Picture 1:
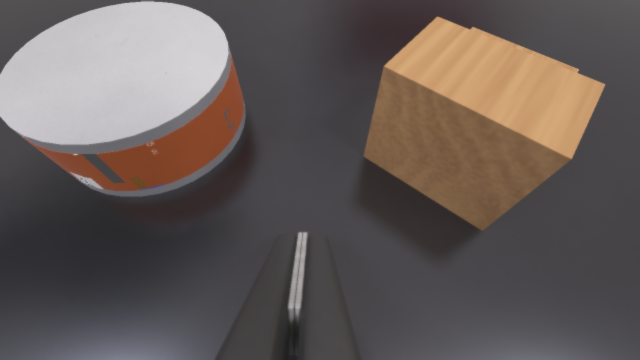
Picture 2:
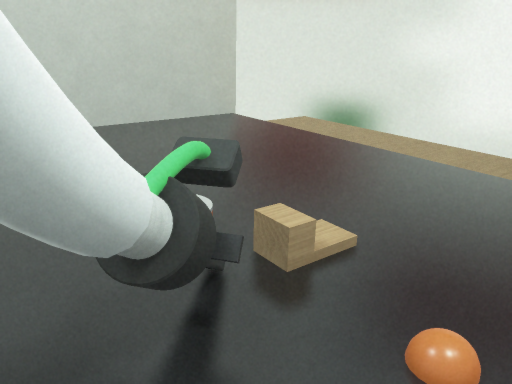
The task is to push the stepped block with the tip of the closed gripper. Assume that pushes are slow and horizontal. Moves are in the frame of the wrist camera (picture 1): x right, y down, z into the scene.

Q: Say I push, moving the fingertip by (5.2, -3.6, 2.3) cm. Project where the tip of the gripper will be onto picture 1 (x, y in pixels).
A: (427, 155)

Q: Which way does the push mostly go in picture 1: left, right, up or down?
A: right

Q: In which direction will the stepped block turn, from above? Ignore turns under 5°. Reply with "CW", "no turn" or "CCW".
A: no turn

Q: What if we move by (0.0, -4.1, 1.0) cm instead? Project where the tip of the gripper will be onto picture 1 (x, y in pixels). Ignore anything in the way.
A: (304, 140)

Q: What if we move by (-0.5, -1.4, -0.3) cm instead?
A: (287, 213)
